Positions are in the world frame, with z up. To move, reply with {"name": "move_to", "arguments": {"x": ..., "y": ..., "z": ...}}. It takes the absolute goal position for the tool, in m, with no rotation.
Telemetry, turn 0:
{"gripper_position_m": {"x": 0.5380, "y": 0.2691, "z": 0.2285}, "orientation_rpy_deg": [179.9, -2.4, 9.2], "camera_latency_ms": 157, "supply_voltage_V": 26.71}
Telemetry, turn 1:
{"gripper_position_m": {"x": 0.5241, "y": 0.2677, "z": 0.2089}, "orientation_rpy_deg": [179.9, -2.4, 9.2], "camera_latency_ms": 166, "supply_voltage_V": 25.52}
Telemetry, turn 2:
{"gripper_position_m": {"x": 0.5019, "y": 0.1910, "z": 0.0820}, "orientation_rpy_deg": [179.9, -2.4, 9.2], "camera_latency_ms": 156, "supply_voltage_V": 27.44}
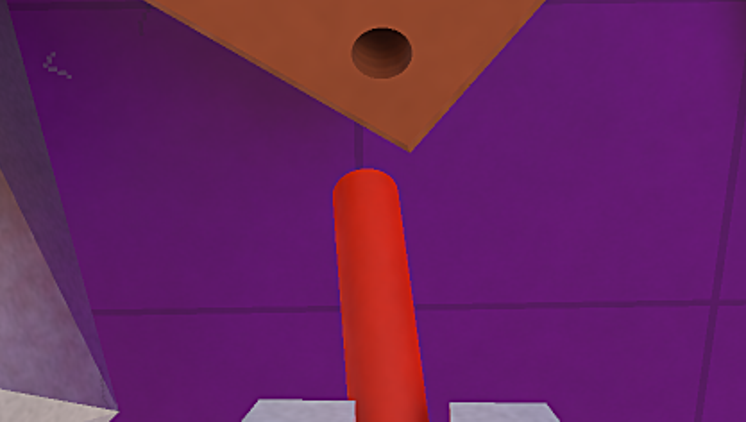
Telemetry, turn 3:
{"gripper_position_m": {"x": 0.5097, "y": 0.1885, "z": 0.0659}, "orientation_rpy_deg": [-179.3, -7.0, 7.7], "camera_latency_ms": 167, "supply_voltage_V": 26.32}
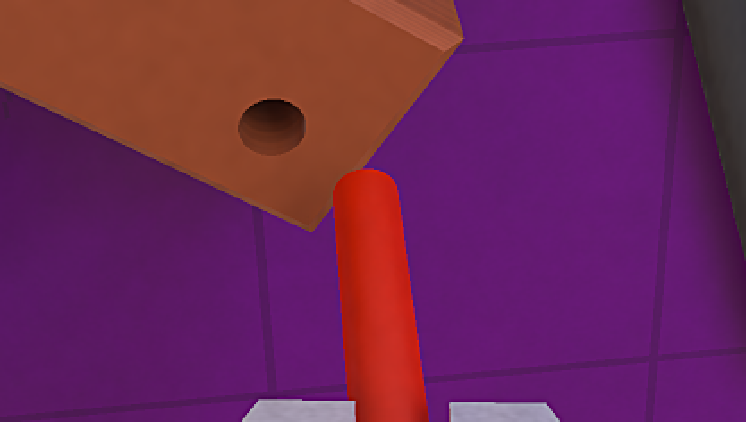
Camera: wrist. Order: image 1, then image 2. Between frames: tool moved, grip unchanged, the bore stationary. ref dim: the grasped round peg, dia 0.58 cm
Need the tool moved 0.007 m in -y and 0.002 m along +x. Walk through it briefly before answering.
Now at {"x": 0.5097, "y": 0.1885, "z": 0.0659}
Move by {"x": 0.0020, "y": -0.0070, "z": 0.0000}
x: 0.5097 + 0.0020 = 0.5117
y: 0.1885 - 0.0070 = 0.1815
z: 0.0659 + 0.0000 = 0.0659
Final answer: {"name": "move_to", "arguments": {"x": 0.5117, "y": 0.1815, "z": 0.0659}}
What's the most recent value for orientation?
[-179.3, -7.0, 7.7]
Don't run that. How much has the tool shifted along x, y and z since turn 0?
{"x": -0.0283, "y": -0.0806, "z": -0.1626}
